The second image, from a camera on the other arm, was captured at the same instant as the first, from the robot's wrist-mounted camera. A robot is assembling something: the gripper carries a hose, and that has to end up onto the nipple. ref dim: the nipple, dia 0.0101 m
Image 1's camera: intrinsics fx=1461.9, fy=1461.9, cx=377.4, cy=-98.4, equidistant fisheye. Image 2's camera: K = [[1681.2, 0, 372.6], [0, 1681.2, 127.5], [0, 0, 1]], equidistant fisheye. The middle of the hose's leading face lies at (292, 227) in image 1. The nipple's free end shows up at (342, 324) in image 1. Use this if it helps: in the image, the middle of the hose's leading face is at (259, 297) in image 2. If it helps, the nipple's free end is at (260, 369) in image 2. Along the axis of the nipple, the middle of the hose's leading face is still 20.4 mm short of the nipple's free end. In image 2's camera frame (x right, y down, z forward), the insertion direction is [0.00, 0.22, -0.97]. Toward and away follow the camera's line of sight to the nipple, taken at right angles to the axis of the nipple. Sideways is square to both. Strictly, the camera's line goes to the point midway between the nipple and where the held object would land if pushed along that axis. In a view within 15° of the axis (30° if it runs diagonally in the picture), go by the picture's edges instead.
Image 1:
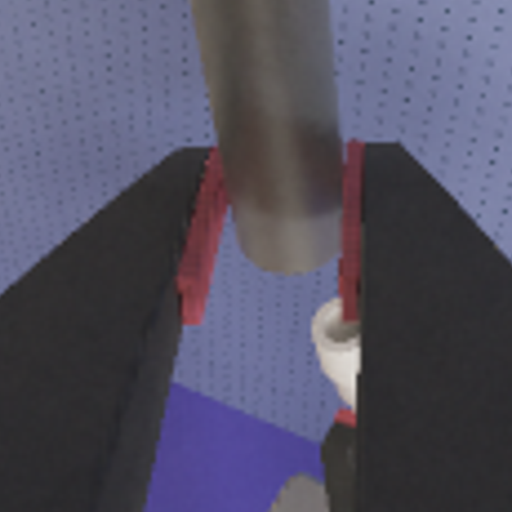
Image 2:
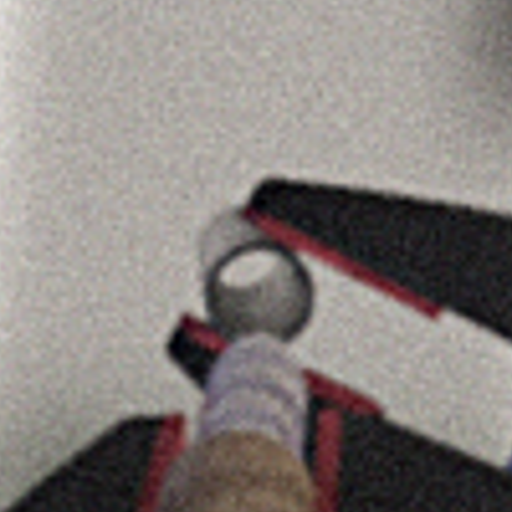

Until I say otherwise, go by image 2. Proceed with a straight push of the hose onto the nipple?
Not yet. Tilt the hose's back end 4.6° right and 12.0° closer to the camera, pivoting on its leading end. Move the hose 1.4 mm right and 0.6 mm farther from the camera. Then slide it straight on.
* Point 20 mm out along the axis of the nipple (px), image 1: (294, 240)
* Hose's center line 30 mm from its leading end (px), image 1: (268, 56)
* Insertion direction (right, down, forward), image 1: [0.25, 0.69, 0.68]
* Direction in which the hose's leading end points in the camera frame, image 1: [0.03, 0.72, 0.70]
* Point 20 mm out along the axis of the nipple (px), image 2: (270, 306)
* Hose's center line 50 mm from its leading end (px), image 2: (241, 250)
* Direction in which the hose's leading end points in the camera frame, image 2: [0.12, 0.03, -0.99]
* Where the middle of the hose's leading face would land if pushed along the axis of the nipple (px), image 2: (247, 362)
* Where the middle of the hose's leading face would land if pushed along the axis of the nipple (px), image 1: (342, 313)
